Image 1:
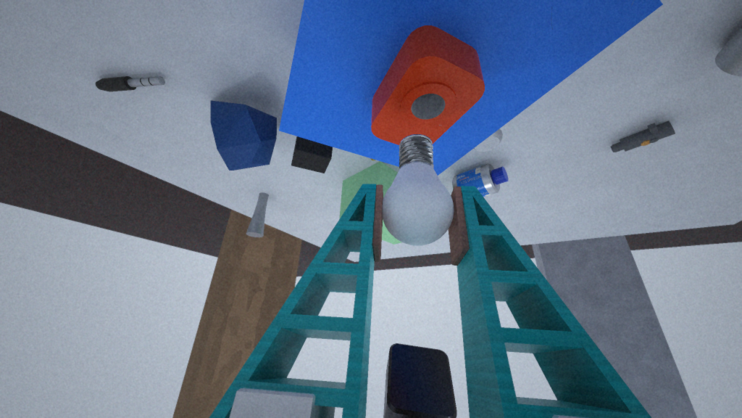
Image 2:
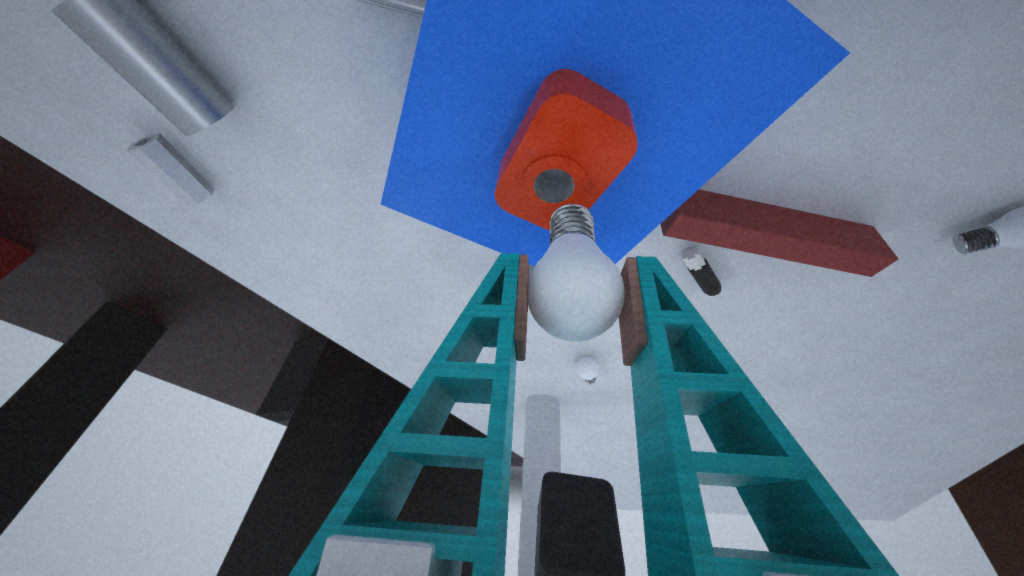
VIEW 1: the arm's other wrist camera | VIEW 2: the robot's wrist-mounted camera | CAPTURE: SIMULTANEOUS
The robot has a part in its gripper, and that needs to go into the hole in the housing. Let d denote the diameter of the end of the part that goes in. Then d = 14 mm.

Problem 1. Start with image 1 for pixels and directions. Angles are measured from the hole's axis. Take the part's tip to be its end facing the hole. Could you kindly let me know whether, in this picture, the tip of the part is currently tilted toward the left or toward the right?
The tip is tilted toward the right.
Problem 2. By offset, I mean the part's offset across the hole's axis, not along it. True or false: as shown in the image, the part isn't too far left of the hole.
False
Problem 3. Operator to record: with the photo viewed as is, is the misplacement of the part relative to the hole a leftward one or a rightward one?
Leftward
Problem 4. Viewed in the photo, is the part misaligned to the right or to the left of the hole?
Left
